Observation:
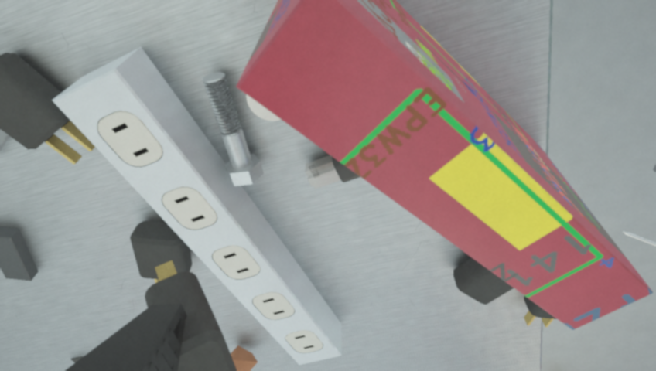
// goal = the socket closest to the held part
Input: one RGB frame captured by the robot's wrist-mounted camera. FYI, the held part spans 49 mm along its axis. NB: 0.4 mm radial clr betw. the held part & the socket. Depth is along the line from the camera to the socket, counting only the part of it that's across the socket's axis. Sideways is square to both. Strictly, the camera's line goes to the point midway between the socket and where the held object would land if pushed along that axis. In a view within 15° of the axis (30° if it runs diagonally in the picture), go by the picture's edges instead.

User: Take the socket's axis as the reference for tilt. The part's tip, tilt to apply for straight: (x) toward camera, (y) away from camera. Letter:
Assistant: x

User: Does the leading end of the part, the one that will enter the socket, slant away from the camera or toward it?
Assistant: away

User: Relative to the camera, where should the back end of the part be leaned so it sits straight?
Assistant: Away from the camera

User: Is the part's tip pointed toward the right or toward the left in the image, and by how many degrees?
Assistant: Toward the left, 24°

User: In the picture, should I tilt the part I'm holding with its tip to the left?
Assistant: No

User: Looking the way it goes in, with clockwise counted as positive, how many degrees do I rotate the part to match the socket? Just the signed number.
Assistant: -20

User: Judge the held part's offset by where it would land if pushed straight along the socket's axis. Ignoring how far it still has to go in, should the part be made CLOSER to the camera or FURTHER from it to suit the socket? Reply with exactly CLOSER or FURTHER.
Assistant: FURTHER

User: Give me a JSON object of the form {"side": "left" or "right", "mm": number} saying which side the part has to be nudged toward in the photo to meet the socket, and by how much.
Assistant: {"side": "left", "mm": 3}

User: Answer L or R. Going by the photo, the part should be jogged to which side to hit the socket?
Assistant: L

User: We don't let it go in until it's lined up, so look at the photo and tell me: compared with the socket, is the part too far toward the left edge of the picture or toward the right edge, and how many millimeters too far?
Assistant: Toward the right edge, 3 mm
